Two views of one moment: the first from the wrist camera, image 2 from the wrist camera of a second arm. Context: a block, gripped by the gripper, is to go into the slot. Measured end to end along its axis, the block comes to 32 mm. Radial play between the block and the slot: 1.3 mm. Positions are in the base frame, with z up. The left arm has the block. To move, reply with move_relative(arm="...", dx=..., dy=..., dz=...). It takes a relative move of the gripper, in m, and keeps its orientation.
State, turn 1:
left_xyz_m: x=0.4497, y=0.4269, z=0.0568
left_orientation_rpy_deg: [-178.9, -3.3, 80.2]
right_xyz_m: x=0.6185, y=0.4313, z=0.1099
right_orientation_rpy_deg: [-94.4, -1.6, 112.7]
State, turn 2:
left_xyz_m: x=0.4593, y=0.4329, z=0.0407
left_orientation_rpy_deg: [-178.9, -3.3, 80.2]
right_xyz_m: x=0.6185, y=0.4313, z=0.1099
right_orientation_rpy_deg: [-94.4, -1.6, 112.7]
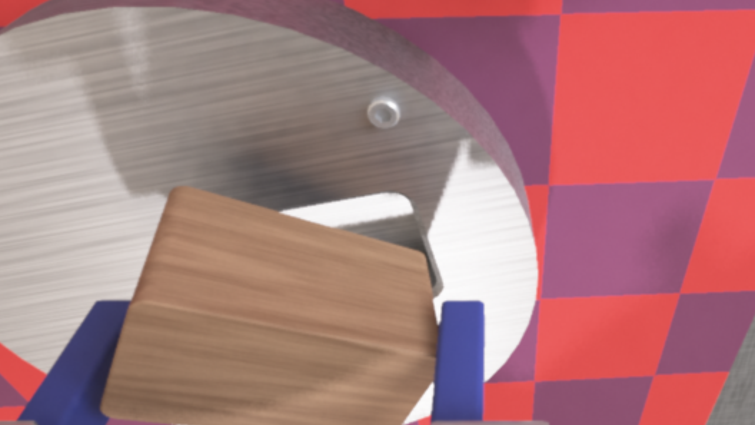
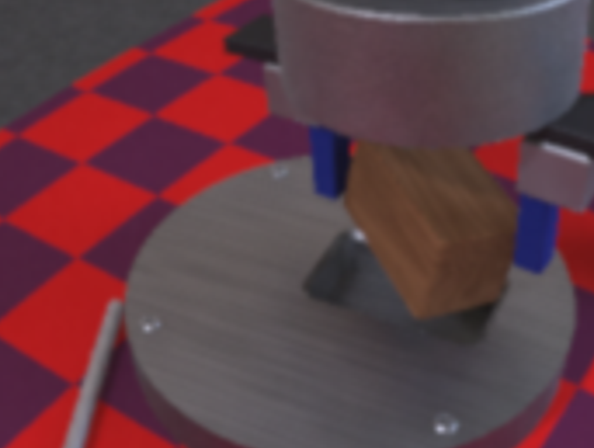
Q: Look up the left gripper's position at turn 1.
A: x=0.4497, y=0.4269, z=0.0568
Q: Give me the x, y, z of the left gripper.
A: x=0.4593, y=0.4329, z=0.0407
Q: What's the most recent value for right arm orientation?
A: [-94.4, -1.6, 112.7]
